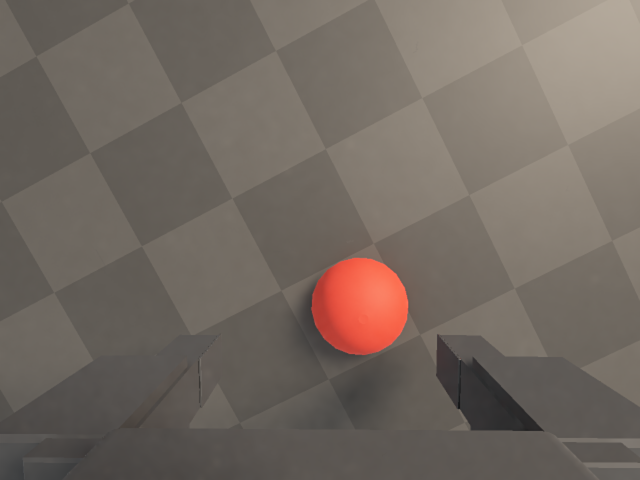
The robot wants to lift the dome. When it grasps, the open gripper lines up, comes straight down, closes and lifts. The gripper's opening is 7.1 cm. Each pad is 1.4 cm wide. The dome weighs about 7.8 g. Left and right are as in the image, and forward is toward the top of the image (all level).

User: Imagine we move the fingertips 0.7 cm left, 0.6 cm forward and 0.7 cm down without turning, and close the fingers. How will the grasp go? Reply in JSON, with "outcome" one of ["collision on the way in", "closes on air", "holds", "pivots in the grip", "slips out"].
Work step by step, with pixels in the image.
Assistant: Open fingertips: (208, 328) and (412, 328)
Their height above the table: 1.6 cm
Way in: clear.
The fingers overlap it by 0.3 cm from their tips.
They meet a corner or a slope.
That's too steep for friction to hold.
Answer: {"outcome": "slips out"}

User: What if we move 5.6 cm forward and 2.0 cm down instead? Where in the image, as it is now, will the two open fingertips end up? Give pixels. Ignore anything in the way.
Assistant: (233, 187) and (425, 186)

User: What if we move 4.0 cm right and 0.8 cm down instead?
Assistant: (341, 347) and (545, 347)

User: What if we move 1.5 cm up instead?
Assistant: (208, 374) and (451, 375)

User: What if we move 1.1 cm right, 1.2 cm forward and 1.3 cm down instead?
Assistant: (261, 309) and (458, 309)
